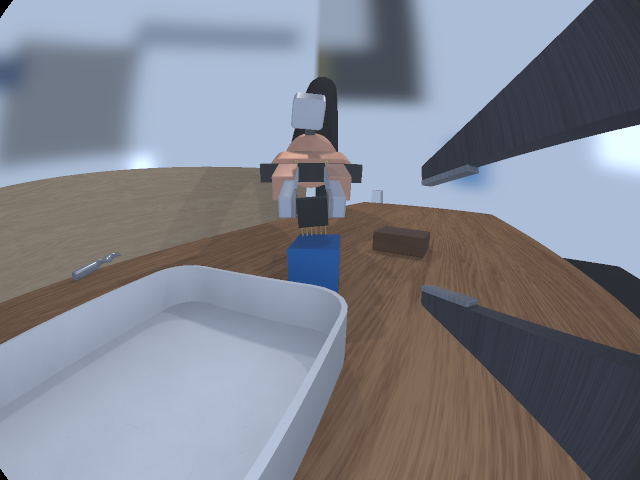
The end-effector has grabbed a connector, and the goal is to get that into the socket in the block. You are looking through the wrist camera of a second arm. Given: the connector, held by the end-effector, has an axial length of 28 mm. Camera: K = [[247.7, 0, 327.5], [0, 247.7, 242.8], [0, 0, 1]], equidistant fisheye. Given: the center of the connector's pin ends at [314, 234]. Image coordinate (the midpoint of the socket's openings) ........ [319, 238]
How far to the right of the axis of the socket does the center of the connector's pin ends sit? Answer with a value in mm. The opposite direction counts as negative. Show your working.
Tip at [314, 234], socket at [319, 238]
Gap along the axis ≈ 2.7 mm
Pushed straight in, it lands at [314, 237]
Its miss has a component of 5.2 px left
Scale that way ≈ 1.32 px/mm
Offset = 5.2 / 1.32 = 3.9 mm
Final answer: -3.9

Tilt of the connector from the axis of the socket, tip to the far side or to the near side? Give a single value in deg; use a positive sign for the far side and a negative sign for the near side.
10

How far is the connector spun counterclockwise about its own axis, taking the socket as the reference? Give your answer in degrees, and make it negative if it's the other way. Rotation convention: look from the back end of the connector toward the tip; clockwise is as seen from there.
9

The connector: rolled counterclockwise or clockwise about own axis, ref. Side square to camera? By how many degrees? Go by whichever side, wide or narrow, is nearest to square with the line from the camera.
1 deg counterclockwise

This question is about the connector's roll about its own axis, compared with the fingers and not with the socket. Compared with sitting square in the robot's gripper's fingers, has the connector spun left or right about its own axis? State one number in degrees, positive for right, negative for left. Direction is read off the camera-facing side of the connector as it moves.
1
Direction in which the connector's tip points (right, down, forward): [0.05, 0.91, 0.41]
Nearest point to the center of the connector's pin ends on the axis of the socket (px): [319, 235]
